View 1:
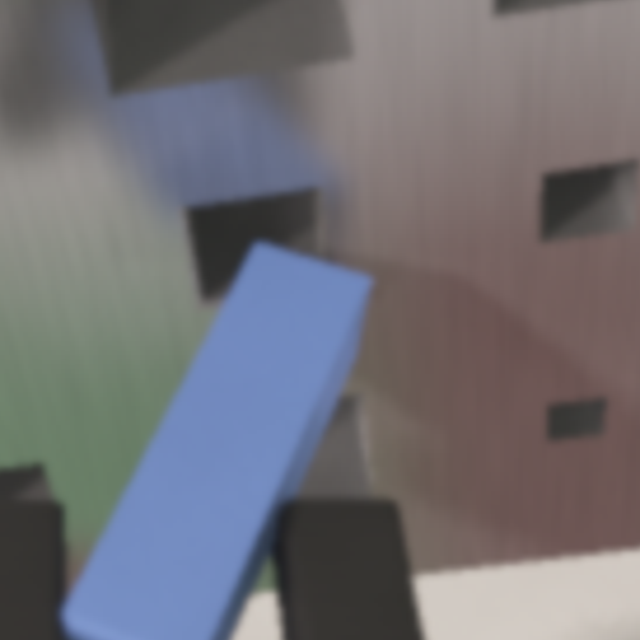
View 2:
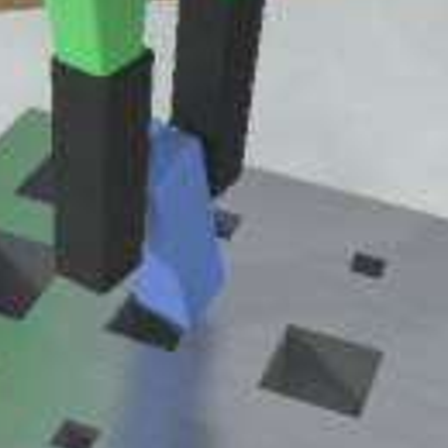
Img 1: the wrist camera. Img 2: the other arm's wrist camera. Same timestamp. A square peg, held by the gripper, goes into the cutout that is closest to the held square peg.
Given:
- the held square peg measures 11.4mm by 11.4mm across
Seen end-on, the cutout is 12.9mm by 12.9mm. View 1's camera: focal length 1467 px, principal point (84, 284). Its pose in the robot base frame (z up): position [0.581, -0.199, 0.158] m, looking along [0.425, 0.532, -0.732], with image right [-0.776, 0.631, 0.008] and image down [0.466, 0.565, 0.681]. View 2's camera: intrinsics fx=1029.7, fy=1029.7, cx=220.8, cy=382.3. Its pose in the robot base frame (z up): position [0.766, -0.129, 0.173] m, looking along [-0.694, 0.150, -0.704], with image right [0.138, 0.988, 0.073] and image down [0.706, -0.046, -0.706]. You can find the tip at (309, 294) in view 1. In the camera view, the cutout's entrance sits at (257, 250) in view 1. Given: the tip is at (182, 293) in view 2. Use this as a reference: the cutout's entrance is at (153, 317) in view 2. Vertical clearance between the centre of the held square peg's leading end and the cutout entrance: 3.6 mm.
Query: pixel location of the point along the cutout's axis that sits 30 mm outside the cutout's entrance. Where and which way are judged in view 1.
(291, 487)
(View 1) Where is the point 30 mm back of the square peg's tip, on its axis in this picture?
(196, 531)
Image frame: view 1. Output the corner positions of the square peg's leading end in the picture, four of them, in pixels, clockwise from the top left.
(265, 244), (364, 275), (351, 343), (258, 312)
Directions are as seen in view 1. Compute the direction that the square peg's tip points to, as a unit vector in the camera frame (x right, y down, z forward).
[0.42, -0.67, 0.61]
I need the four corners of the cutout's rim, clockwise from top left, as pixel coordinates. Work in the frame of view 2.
(135, 286), (200, 306), (173, 350), (105, 329)
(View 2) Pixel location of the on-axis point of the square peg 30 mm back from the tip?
(158, 206)
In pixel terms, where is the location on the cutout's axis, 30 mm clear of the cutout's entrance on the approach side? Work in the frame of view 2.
(158, 176)
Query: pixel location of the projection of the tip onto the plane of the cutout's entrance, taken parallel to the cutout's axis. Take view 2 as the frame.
(181, 308)
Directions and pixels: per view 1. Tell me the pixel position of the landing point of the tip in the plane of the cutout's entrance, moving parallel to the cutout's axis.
(305, 270)
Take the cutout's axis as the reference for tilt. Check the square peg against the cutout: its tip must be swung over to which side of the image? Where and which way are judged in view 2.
Left
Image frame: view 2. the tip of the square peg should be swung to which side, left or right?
left
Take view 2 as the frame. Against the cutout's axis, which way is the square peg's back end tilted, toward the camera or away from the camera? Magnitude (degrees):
toward, 24.0 degrees
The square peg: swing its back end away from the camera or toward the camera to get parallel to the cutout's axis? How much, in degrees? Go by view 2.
away, 24.0 degrees
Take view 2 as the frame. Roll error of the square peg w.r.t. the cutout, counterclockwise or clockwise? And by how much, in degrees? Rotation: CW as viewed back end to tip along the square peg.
clockwise, 11.1 degrees
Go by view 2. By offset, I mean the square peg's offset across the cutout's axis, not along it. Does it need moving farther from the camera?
No.
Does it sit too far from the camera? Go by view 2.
Yes.
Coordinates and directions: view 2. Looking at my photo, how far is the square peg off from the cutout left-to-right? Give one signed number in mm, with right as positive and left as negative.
+5 mm
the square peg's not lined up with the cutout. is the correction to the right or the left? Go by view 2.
to the left
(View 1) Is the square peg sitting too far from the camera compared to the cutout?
Yes
